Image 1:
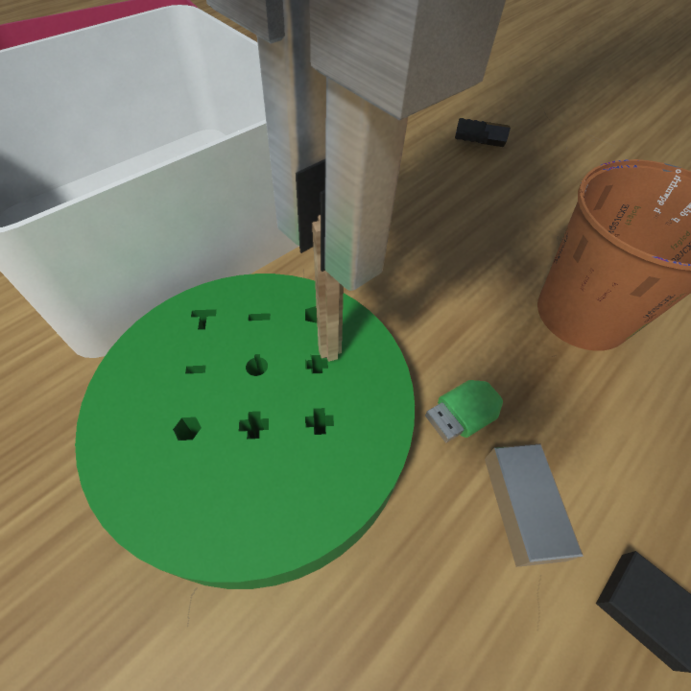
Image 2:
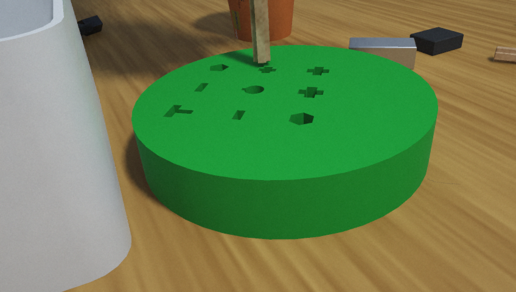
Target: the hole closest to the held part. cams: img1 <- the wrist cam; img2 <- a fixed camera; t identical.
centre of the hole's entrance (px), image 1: (317, 363)
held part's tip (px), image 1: (330, 352)
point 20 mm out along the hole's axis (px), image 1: (315, 334)
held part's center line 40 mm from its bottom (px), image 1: (329, 285)
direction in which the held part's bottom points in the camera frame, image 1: [-0.01, 0.57, 0.82]
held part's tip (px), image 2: (262, 60)
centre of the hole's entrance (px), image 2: (266, 69)
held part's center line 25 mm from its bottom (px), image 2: (258, 8)
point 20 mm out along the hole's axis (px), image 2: (264, 27)
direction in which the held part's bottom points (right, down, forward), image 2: [0.06, 0.85, 0.53]
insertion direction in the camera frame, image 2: [0.07, 0.85, 0.53]
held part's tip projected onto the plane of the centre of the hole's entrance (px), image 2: (262, 65)
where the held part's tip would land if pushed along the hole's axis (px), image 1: (330, 355)

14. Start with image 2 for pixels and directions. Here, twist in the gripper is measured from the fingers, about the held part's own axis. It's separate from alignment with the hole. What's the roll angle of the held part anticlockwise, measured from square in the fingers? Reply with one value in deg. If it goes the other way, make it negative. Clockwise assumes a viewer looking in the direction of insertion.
-23

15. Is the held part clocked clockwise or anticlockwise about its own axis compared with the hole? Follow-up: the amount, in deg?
anticlockwise, 14 degrees

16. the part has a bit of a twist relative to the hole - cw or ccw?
ccw

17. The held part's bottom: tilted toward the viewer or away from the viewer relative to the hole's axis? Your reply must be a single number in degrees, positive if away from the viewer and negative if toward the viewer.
0

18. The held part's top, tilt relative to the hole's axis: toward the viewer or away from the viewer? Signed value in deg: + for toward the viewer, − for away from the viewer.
0

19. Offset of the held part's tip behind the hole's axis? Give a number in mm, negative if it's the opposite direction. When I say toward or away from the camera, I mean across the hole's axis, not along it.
6.1

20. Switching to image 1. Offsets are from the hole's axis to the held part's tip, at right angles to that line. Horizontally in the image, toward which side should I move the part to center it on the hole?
The left.
